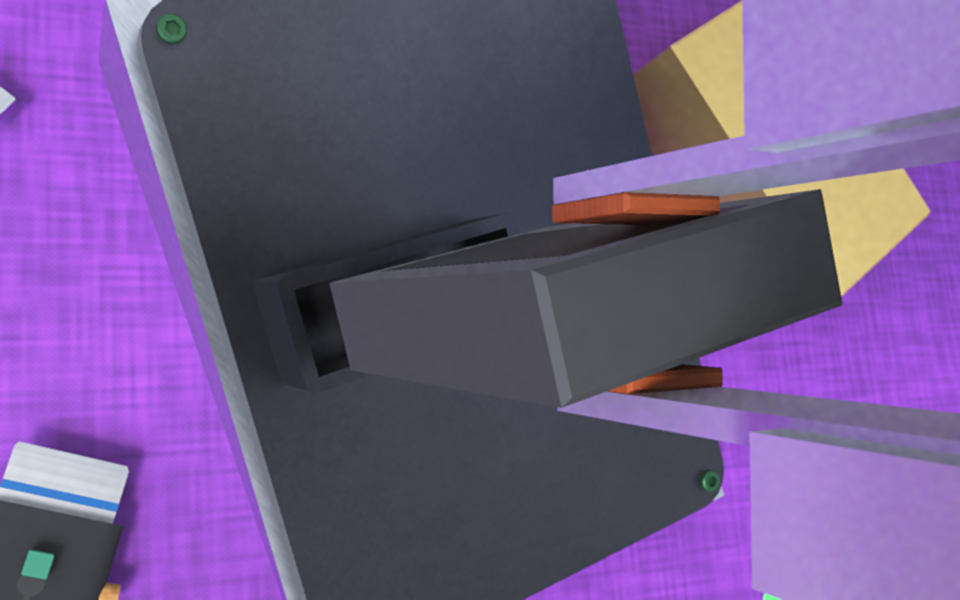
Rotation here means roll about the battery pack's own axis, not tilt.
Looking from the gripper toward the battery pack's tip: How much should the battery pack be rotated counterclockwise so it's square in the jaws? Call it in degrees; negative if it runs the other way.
-13
